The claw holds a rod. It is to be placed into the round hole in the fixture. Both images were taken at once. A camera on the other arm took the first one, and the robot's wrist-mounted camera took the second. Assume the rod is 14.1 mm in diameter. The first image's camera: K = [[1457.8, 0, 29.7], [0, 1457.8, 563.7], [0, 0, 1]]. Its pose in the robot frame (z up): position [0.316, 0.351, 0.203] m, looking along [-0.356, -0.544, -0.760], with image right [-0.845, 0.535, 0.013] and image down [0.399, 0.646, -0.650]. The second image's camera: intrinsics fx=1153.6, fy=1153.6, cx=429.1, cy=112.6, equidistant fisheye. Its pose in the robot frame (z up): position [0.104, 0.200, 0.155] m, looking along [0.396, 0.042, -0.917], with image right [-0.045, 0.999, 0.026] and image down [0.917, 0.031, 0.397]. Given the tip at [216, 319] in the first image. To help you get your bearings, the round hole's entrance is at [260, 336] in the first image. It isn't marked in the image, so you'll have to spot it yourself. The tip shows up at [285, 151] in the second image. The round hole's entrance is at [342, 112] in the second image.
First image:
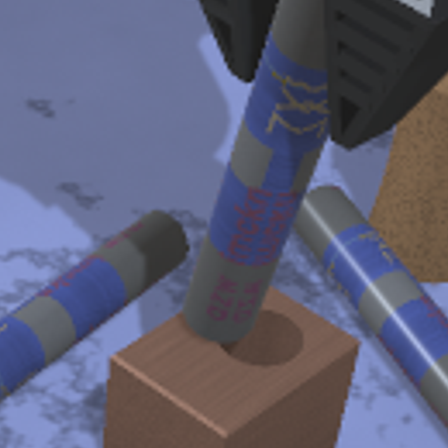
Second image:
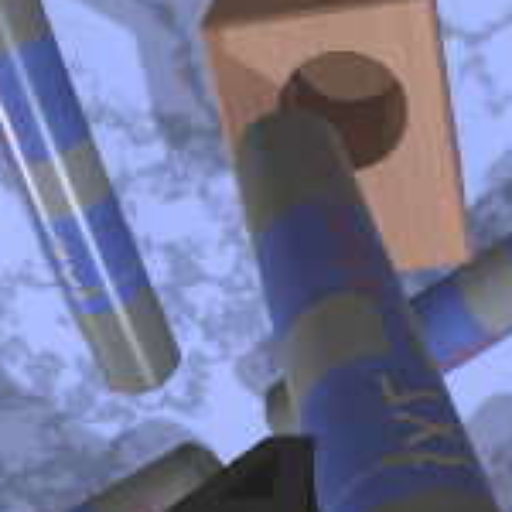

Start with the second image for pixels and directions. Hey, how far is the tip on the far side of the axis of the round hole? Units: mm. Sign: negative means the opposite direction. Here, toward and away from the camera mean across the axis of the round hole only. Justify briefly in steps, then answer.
The second image: tip at [285, 151], round hole at [342, 112]
The first image: tip at [216, 319], round hole at [260, 336]
Let g be the gap along the axis, d the offset away from the second image's camera, and s the offset to the right in the second image
s ≈ -6.4 mm
In the second image it looks 5.7 mm out along the axis: 0.4 g + 0.92 d + 0.05 s = 5.7
In the first image it looks 2.1 mm out along the axis: 0.77 g - 0.38 d - 0.51 s = 2.1
Solving: g = 1.4 mm, d = 5.9 mm
Answer: 5.9
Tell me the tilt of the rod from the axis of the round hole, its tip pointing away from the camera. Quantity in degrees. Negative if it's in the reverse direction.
0
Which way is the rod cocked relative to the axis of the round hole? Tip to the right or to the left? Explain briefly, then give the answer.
Tip at [285, 151]
50 mm back along its center line: [369, 400]
If it were straight, that would be at [239, 387]
The difference has a component of 130.9 px to the right
At about 10.98 px/mm, that's 130.9 / 10.98 = 11.9 mm
Its back end leans asin(11.9 / 50) = 14° that way, so its tip points to the left
Answer: Left
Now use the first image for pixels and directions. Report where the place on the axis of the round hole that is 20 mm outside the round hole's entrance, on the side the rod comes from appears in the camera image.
[274, 251]
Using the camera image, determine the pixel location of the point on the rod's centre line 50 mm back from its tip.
[283, 130]
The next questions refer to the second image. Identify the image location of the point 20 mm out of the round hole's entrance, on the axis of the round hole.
[335, 183]
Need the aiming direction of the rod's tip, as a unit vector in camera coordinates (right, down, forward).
[-0.26, -0.43, 0.87]
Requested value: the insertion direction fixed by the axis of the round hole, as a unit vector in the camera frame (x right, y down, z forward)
[-0.03, -0.40, 0.92]
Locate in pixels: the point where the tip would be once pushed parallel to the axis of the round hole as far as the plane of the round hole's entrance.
[286, 146]
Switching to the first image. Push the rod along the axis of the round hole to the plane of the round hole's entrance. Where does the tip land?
[216, 324]
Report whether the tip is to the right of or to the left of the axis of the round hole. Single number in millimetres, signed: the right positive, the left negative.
-8.6
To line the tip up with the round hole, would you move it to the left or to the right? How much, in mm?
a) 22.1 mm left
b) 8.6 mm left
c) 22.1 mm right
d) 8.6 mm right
d
